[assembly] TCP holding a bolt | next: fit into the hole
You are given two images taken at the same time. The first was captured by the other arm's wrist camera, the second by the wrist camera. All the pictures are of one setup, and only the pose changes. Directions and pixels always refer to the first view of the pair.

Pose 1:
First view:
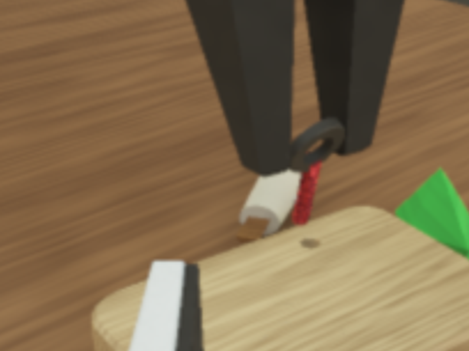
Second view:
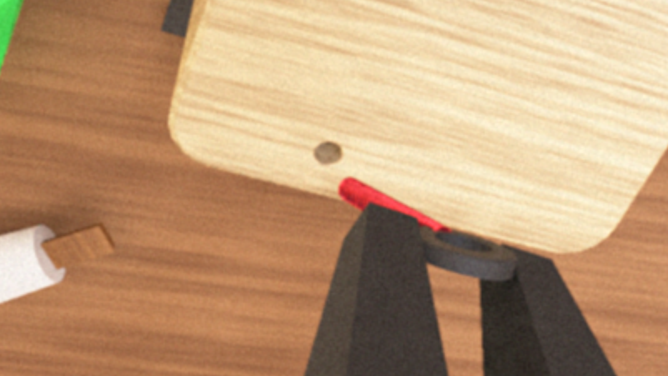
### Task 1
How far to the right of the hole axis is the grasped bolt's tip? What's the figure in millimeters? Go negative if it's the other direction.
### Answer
-2.4

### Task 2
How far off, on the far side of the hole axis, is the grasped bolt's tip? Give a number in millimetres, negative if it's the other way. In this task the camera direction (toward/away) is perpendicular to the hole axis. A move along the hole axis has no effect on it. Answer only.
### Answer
-1.9

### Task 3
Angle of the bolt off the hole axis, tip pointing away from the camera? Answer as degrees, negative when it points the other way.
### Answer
32.1
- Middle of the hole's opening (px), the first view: x=310, y=242
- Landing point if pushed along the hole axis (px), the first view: x=299, y=246
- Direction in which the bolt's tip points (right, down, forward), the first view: [-0.06, 0.50, 0.86]

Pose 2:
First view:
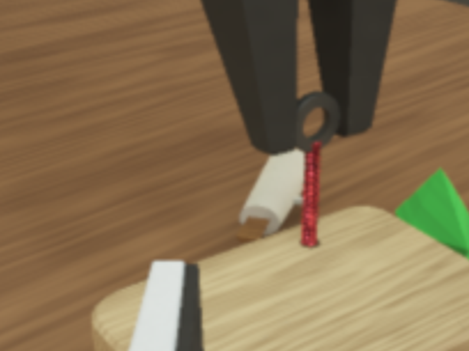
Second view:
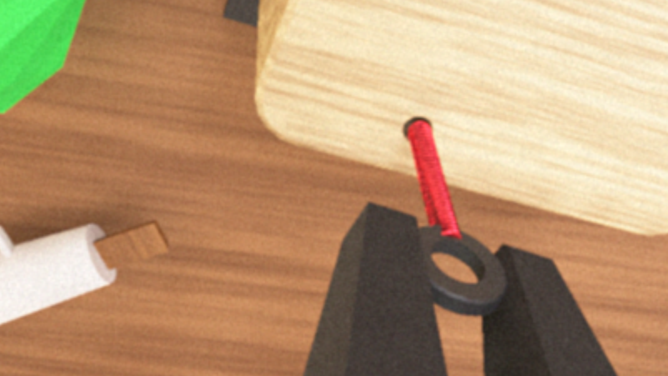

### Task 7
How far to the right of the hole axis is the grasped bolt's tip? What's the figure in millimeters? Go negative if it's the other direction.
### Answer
-0.3

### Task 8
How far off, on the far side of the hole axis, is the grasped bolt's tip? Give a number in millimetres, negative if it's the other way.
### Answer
-0.2

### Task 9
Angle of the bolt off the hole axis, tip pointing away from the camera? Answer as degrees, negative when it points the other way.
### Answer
-0.1
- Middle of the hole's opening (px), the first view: x=310, y=242
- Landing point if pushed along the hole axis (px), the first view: x=308, y=242
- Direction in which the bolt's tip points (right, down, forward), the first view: [-0.01, 0.89, 0.46]

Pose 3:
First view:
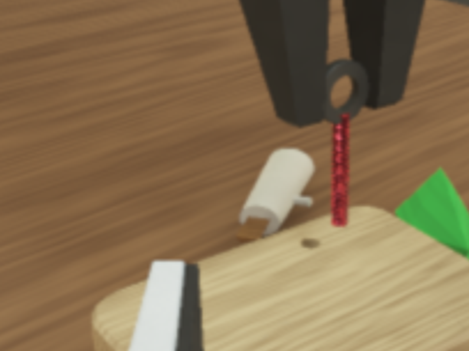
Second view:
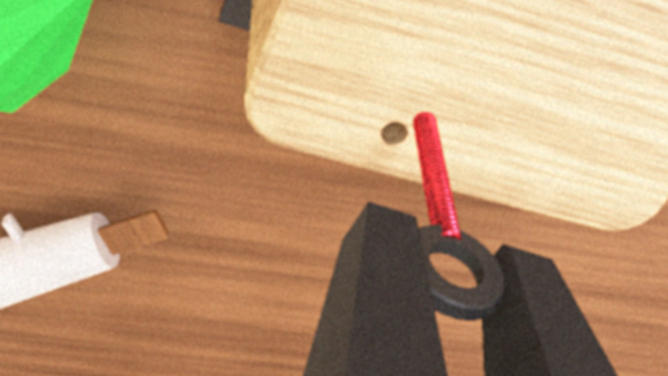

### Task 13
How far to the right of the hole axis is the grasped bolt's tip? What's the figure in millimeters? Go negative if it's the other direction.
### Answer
6.6

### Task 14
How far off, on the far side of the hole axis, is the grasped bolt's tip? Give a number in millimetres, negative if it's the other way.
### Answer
-7.6

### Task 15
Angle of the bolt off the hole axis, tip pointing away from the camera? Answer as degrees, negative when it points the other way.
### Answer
-2.5
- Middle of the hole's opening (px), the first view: x=310, y=242
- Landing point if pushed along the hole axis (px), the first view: x=337, y=261
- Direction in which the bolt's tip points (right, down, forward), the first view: [0.02, 0.91, 0.42]

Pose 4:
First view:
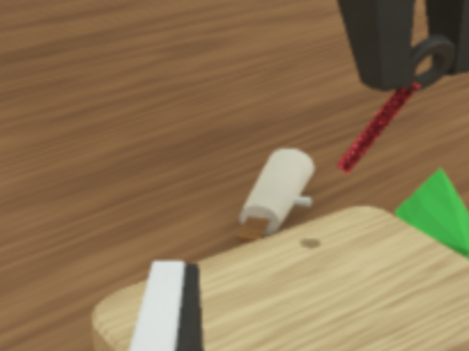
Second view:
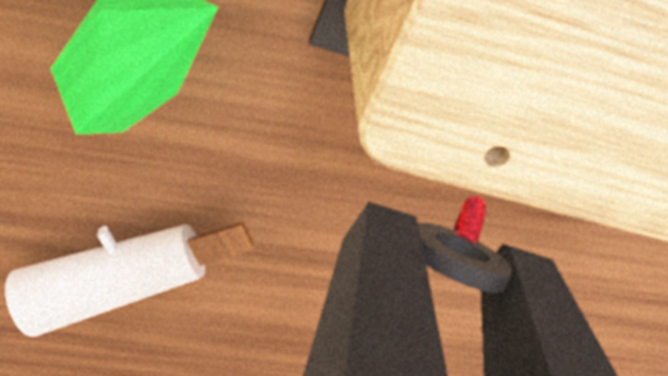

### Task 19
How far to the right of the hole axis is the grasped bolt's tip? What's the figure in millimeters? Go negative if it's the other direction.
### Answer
7.0

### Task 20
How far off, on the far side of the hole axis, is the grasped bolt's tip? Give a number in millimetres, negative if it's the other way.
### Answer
5.1

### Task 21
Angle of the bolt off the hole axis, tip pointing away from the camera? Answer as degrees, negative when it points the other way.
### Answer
0.3
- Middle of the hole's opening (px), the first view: x=310, y=242
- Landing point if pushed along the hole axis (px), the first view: x=339, y=233
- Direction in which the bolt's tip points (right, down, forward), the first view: [-0.55, 0.72, 0.43]

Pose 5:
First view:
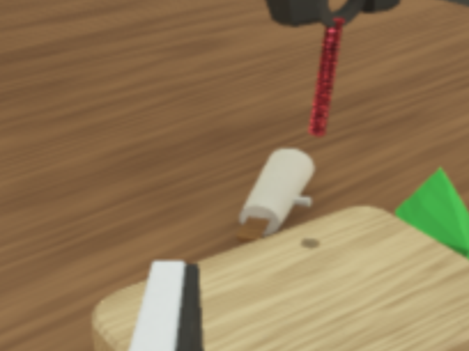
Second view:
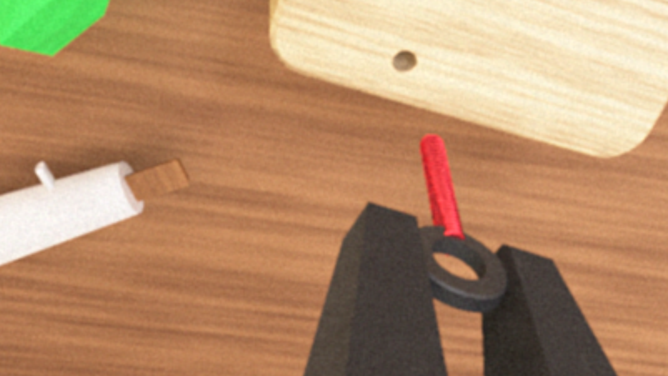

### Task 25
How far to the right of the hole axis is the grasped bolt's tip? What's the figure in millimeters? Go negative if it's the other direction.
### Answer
0.6

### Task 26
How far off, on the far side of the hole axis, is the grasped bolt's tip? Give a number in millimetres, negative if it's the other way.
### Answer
-0.9

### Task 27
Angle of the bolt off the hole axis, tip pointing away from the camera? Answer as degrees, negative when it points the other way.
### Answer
-0.6
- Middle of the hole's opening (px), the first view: x=310, y=242
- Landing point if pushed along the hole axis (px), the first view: x=312, y=244
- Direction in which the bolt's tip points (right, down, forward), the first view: [-0.12, 0.88, 0.46]
